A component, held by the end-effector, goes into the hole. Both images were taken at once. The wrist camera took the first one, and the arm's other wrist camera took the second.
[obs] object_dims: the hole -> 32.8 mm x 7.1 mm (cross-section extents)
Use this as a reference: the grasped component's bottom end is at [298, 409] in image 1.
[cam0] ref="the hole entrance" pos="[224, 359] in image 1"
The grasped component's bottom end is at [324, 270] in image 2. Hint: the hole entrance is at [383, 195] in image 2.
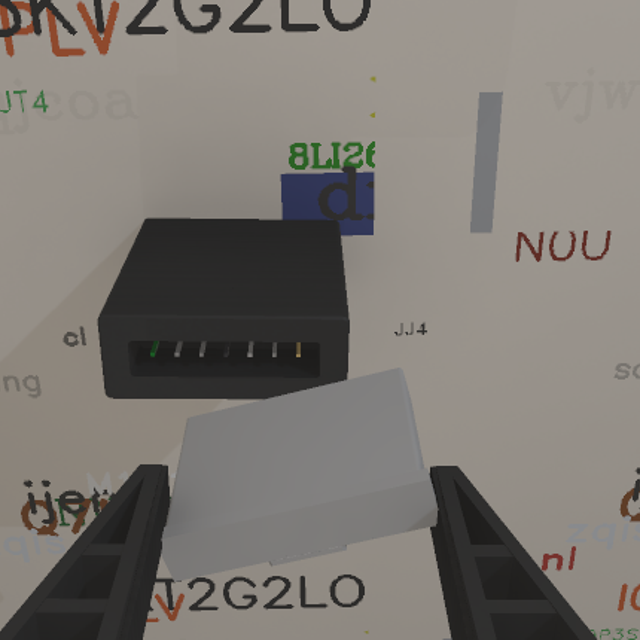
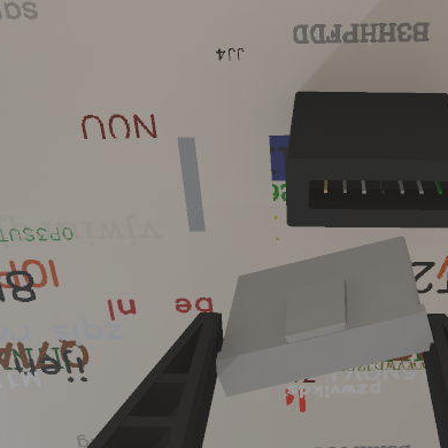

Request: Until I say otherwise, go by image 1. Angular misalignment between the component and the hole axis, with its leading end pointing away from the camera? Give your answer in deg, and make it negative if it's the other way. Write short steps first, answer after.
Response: Leading end at [298, 409]
20 mm back along its center line: [298, 507]
If it were straight, that would be at [297, 502]
The difference has a component of 4.8 px further from the camera
At about 6.36 px/mm, that's 4.8 / 6.36 = 0.8 mm
Its tail end leans asin(0.8 / 20) = 2° that way, so its leading end points nearer to the camera
Answer: -2

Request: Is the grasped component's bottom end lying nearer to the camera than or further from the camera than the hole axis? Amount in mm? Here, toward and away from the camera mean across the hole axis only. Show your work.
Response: Image 1: leading end at [298, 409], hole at [224, 359]
Image 2: leading end at [324, 270], hole at [383, 195]
Let g be the gap along the axis, d the offset away from image 1's camera, and s the offset to the right in image 1
s ≈ 12.3 mm
In image 1 it looks 5.5 mm out along the axis: 0.52 g + 0.85 d - 0.07 s = 5.5
In image 2 it looks 12.1 mm out along the axis: 0.48 g - 0.84 d - 0.25 s = 12.1
Solving: g = 21.6 mm, d = -5.7 mm
Answer: Nearer, 5.7 mm

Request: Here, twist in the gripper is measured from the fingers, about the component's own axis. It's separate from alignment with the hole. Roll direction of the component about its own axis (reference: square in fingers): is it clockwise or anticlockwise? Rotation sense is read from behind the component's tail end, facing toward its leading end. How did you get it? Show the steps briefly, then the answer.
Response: Across its leading end, its midline runs from [193, 434] to [407, 384]
Square in the fingers, that would run from [187, 409] to [409, 410]
So it's rolled about 16° anticlockwise
Answer: Anticlockwise

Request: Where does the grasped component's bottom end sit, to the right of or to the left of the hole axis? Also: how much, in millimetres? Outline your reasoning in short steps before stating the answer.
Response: Leading end at [298, 409], hole at [224, 359]
Gap along the axis ≈ 21.5 mm
Pushed straight in, it lands at [299, 336]
Its miss has a component of 72.2 px to the right
Scale that way ≈ 5.88 px/mm
Offset = 72.2 / 5.88 = 12.3 mm
Answer: Right, 12.3 mm

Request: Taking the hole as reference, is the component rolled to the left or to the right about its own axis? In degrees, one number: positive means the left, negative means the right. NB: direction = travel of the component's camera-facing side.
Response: 16

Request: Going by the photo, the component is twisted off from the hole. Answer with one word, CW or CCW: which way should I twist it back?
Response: CW
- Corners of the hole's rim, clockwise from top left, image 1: [127, 340], [320, 342], [320, 377], [130, 376]
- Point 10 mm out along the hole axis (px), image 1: [219, 392]
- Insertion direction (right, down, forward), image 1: [-0.01, -0.42, 0.91]
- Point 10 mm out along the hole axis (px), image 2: [387, 218]
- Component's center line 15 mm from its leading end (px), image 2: [323, 318]
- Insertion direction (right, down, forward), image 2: [-0.01, -0.42, 0.91]
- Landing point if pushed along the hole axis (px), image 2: [324, 213]

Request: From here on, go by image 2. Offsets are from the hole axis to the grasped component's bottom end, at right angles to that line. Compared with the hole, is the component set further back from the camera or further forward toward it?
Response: Further back
